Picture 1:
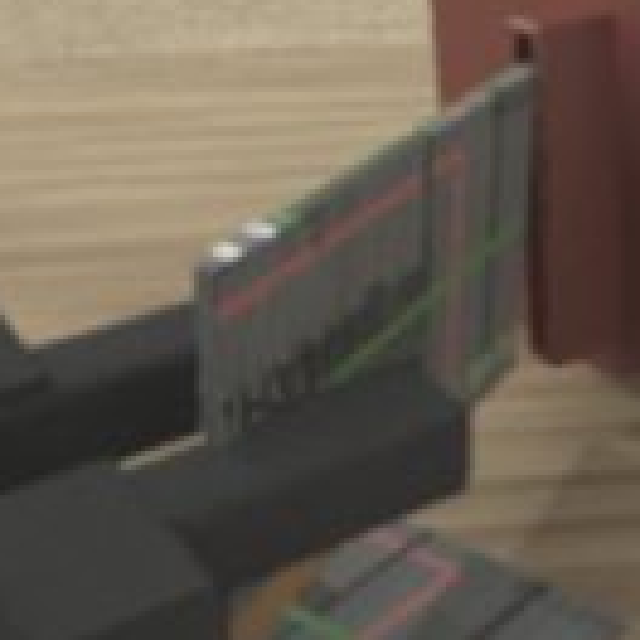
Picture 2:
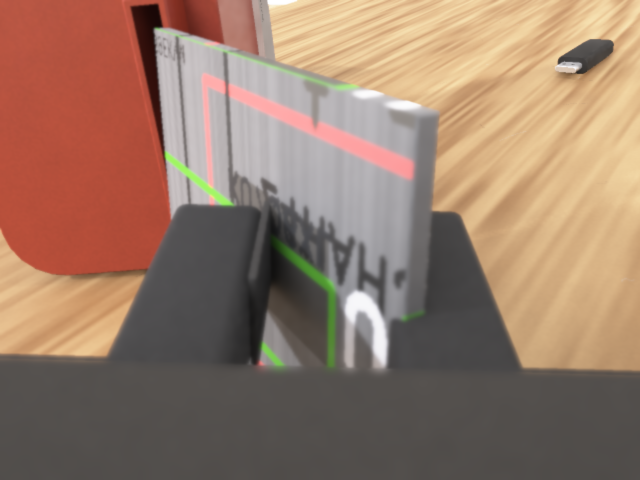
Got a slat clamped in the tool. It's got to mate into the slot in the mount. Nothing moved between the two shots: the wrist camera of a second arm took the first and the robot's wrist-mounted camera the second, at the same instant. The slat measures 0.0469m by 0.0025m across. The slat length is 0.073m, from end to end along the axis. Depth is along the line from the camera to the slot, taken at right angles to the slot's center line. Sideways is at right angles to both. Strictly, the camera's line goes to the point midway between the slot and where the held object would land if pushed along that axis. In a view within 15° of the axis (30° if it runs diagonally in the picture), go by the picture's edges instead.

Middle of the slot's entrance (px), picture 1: (532, 203)
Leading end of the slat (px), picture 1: (518, 224)
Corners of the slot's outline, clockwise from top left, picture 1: (512, 29), (533, 36), (549, 360), (530, 349)
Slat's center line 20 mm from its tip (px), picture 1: (455, 277)
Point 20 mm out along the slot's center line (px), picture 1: (412, 240)
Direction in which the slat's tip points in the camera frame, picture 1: [0.33, -0.43, 0.84]
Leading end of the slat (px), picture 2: (172, 161)
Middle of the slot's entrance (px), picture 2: (173, 144)
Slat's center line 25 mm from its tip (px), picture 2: (224, 203)
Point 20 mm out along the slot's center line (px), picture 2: (147, 187)
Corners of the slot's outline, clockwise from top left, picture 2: (130, 6), (158, 3), (209, 259), (185, 261)
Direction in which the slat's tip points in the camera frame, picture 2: [-0.50, -0.35, 0.79]
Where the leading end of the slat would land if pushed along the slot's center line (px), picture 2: (175, 157)
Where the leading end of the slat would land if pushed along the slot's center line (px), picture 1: (532, 219)

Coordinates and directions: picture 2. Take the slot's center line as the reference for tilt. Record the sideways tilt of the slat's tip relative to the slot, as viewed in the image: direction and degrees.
Left, 23°

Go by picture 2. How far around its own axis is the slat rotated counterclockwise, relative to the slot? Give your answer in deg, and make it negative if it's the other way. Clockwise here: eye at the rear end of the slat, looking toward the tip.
-7

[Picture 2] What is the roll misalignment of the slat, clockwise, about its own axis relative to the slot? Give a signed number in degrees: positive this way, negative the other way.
7

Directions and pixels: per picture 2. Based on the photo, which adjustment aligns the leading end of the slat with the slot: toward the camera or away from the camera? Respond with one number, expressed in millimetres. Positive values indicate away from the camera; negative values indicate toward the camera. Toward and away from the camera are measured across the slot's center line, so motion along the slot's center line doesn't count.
-2.0

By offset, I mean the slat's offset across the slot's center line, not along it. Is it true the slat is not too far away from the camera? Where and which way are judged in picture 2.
No

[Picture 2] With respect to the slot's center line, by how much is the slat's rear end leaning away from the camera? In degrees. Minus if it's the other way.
-21

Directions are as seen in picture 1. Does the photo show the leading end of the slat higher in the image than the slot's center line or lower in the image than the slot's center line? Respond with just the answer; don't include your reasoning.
Lower

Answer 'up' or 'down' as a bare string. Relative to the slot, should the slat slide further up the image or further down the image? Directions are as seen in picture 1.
up
